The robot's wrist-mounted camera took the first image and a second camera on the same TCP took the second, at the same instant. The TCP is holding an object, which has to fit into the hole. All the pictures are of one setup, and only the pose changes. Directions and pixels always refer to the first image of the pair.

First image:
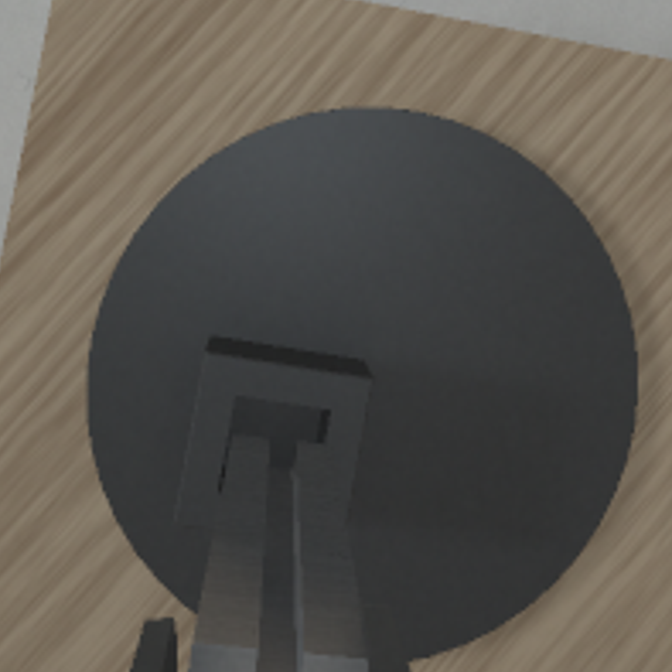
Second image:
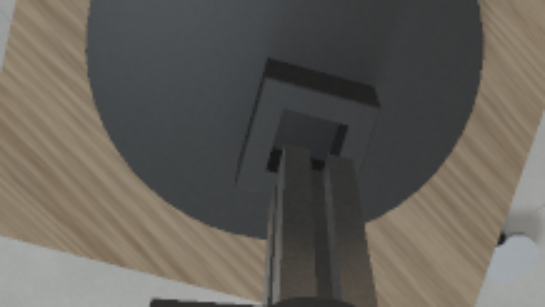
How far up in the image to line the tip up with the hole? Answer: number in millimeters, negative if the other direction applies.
+0.5
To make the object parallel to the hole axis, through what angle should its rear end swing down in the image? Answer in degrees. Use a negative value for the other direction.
0
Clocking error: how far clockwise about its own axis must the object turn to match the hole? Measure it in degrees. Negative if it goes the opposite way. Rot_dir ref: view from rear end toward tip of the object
+2
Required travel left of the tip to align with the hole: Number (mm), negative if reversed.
-0.1
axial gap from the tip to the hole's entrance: 25.4 mm

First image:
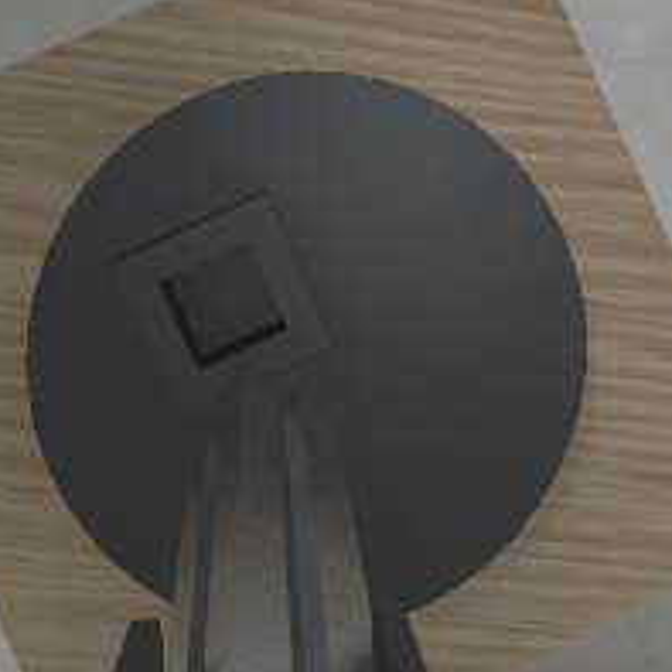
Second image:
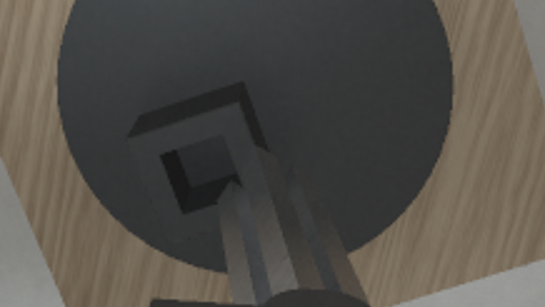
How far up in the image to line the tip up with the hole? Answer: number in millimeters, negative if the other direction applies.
+15.2
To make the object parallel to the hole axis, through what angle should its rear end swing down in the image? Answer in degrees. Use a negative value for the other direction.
-8
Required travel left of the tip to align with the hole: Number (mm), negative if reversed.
+6.3
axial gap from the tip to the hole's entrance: 24.3 mm

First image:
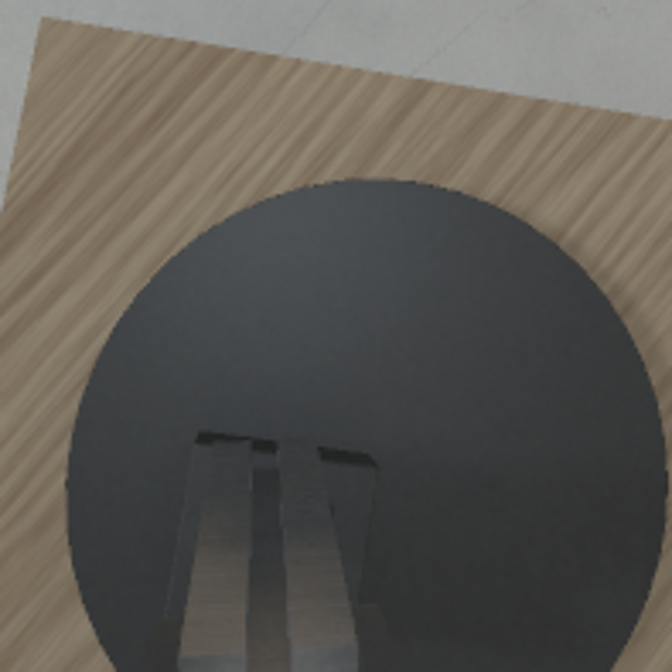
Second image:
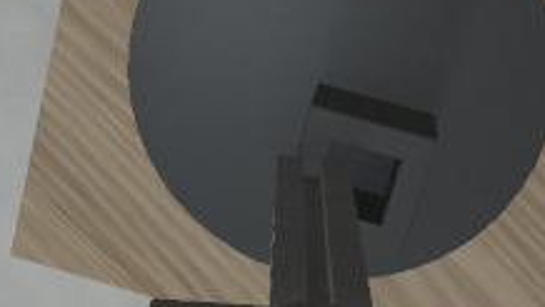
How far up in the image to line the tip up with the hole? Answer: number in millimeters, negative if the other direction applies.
-9.6
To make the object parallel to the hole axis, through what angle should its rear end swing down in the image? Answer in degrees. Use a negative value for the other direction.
-6
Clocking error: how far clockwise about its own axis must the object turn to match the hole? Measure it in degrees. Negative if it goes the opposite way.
+10
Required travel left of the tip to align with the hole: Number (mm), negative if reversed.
-1.2
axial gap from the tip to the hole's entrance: 5.8 mm

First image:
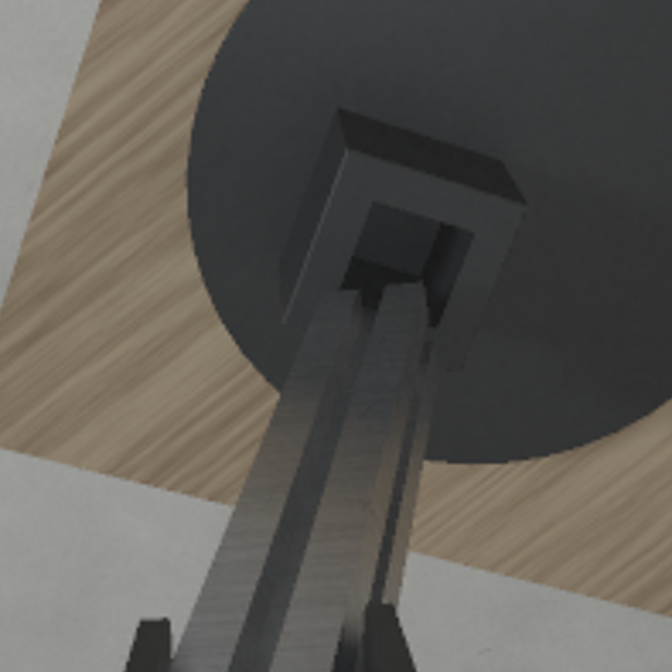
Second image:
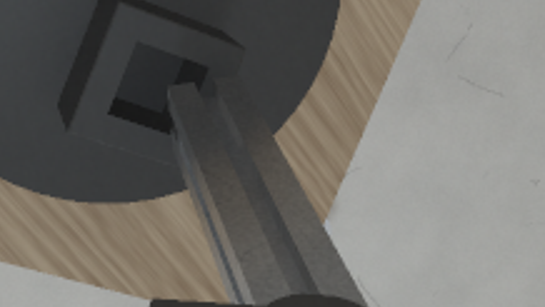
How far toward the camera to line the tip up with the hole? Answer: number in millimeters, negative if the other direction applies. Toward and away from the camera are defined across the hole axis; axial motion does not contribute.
+8.1
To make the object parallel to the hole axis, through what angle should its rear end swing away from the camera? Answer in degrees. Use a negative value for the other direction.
+3
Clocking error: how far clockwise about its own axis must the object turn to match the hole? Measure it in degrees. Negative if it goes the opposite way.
+30
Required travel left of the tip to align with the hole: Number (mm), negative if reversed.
-6.1
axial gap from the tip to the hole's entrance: 3.3 mm

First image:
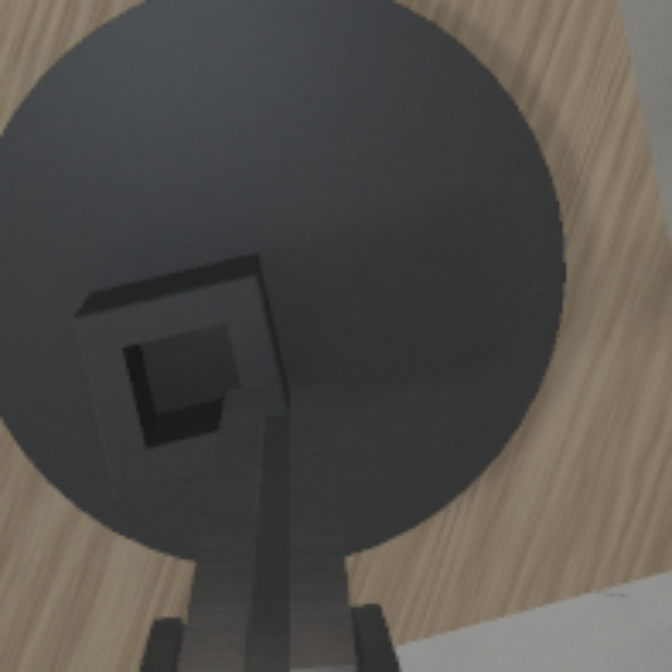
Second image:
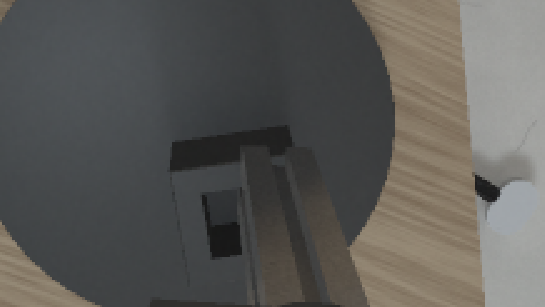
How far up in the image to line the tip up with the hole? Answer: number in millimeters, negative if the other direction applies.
+5.7
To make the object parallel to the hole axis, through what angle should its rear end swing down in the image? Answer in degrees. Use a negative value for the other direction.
-1
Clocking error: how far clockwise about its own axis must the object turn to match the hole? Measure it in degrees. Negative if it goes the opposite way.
-12
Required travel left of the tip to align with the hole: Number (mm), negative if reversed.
+14.0
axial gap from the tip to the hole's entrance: 10.1 mm

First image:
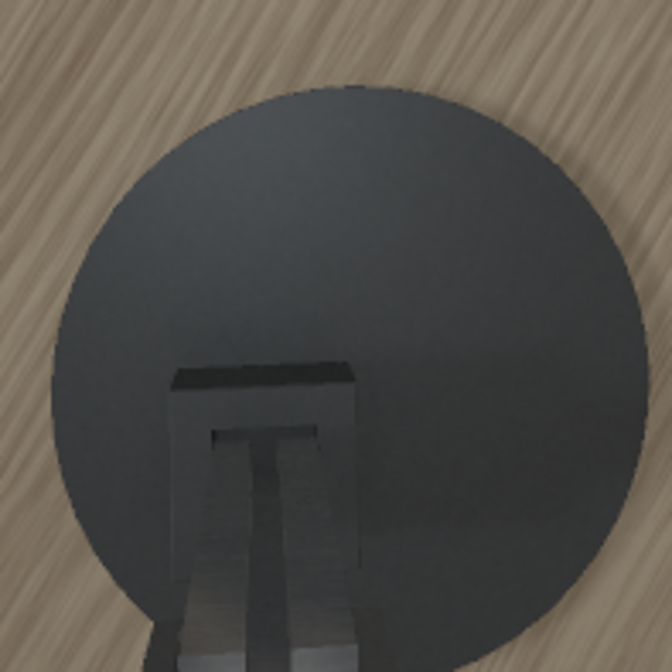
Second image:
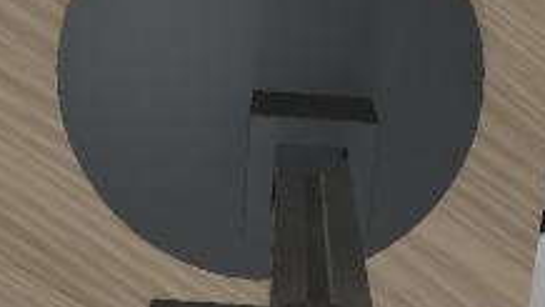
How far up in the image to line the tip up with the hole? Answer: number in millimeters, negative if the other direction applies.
0.0
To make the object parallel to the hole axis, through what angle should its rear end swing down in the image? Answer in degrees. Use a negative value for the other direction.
0
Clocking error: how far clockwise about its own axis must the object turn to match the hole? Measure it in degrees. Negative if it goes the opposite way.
0
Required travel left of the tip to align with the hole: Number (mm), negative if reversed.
0.0
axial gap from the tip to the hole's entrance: 6.5 mm
